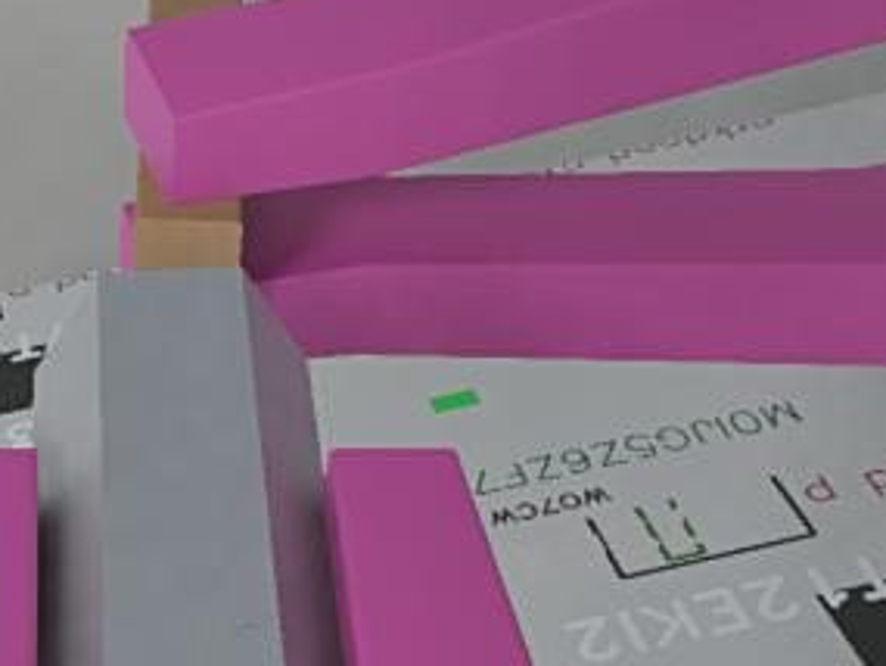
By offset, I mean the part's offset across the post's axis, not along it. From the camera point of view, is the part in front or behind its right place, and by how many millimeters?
In front, 7.6 mm
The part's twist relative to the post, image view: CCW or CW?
CW
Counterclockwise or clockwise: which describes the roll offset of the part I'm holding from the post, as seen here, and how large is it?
Clockwise, 27°.
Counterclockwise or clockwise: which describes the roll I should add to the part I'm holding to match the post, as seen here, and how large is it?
Counterclockwise, 27°.
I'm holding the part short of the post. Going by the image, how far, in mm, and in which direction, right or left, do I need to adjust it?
0.9 mm, right
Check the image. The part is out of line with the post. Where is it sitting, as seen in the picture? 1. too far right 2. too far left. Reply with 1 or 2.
2
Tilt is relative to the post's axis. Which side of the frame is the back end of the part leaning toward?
Right
